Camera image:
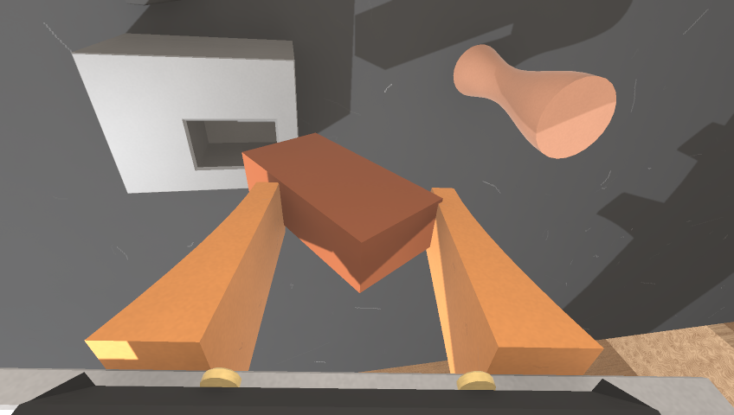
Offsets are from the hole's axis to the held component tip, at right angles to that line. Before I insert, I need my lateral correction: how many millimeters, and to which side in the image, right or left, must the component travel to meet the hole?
18 mm, left
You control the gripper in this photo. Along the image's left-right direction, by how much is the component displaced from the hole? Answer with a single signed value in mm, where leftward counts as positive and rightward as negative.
-18 mm
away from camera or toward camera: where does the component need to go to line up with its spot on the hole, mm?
away from camera, 7 mm
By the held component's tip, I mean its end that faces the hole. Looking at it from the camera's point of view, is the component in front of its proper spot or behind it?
front
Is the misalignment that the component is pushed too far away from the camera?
No
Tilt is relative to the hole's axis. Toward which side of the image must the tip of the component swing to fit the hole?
Right
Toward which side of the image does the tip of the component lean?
Left
